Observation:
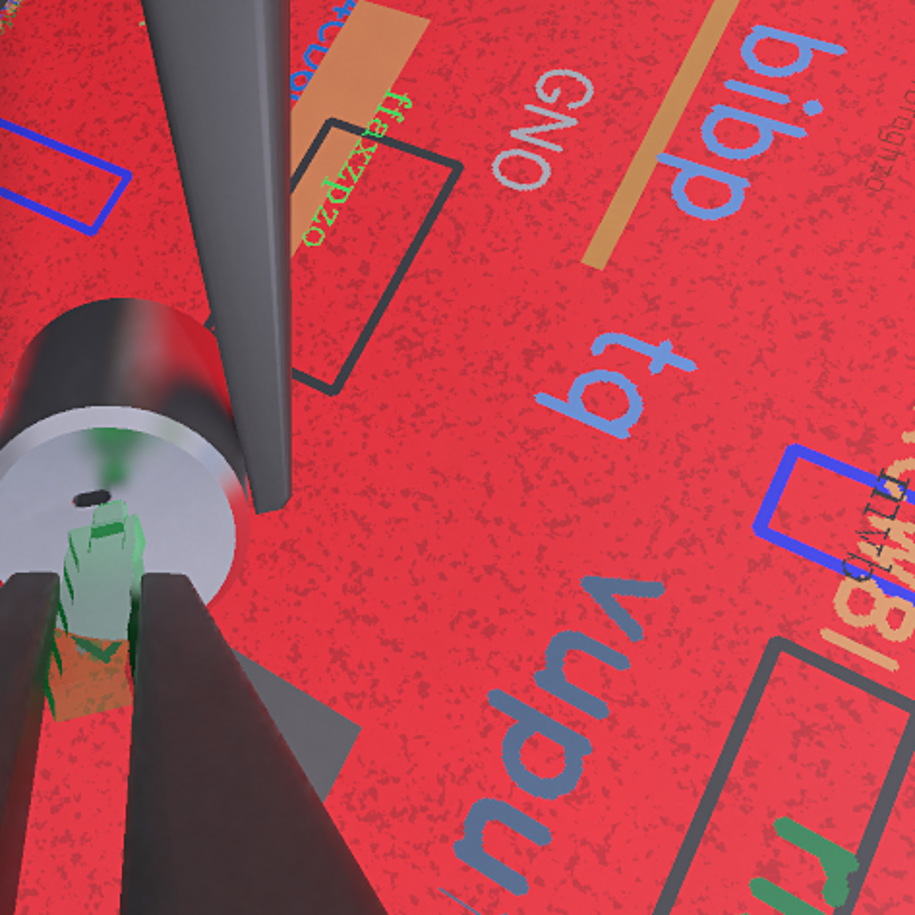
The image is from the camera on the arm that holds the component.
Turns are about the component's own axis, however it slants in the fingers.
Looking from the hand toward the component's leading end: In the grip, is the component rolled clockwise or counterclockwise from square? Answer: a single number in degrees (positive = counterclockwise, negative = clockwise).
+15
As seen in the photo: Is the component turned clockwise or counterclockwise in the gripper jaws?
Counterclockwise
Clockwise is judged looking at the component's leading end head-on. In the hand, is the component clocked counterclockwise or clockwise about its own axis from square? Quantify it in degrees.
Clockwise, 15°
